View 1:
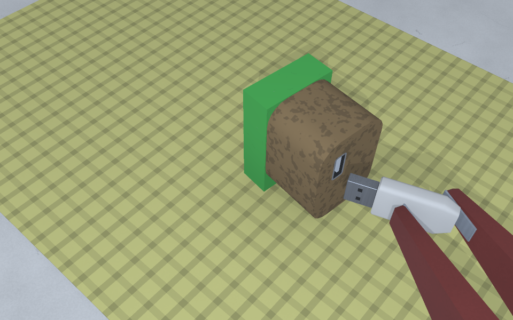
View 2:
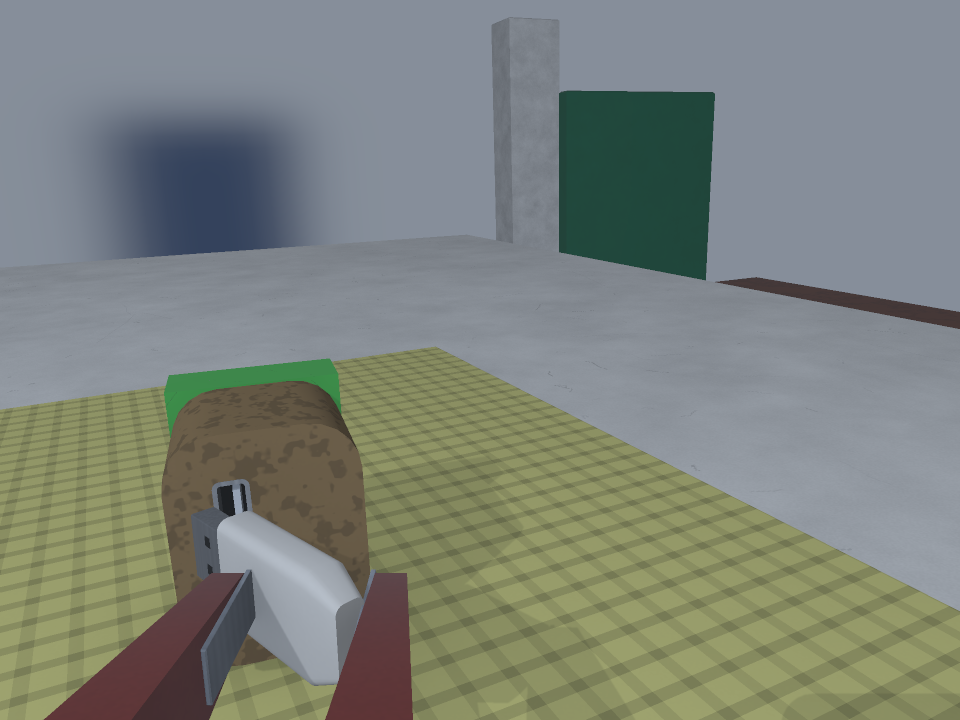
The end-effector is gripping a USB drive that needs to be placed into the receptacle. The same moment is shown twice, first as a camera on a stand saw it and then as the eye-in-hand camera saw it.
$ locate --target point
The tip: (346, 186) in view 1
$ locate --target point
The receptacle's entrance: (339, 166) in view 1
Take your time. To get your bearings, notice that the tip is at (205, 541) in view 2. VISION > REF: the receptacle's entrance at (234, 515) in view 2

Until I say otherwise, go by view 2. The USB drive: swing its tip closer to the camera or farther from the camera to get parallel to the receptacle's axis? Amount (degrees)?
4 deg closer
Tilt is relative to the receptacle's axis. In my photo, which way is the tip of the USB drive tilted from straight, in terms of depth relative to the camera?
Away from the camera
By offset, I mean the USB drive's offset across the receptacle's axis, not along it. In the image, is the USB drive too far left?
Yes
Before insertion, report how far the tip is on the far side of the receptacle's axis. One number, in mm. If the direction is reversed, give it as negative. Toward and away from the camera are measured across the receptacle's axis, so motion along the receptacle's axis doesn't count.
0
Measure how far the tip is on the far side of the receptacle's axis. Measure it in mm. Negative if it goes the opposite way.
0
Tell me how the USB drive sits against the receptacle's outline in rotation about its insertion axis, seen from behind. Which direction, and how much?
Clockwise, 2 degrees
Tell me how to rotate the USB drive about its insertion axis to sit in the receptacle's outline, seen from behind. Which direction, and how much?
Counterclockwise, 2 degrees
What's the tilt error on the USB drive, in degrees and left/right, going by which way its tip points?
28° left
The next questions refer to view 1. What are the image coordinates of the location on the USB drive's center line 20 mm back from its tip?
(395, 201)
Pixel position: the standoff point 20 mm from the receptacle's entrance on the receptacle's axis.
(375, 196)
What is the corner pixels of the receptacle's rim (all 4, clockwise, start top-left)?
(336, 159), (345, 153), (341, 173), (332, 179)
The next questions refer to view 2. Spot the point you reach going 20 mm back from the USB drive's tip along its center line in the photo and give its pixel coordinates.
(264, 581)
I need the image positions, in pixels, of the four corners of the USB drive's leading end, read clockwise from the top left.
(190, 514), (214, 506), (220, 566), (196, 576)
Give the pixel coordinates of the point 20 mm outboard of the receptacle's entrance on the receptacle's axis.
(235, 566)
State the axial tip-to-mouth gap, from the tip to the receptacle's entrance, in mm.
9
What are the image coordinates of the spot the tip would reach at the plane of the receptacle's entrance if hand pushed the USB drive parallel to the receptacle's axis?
(206, 519)
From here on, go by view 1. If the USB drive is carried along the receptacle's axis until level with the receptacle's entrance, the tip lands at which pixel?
(330, 172)
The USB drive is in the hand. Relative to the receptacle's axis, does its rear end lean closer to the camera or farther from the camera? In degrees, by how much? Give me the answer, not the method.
17 deg farther
